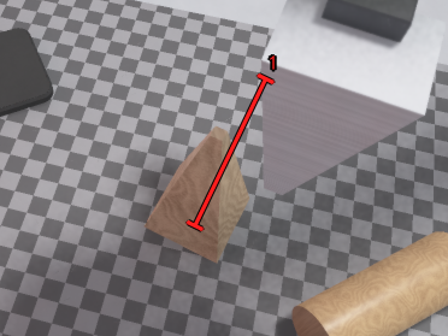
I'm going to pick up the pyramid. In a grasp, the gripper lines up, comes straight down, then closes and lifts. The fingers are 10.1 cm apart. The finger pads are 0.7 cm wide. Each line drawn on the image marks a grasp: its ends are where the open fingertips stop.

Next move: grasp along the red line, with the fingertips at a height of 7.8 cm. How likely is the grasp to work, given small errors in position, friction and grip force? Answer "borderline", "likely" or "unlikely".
likely
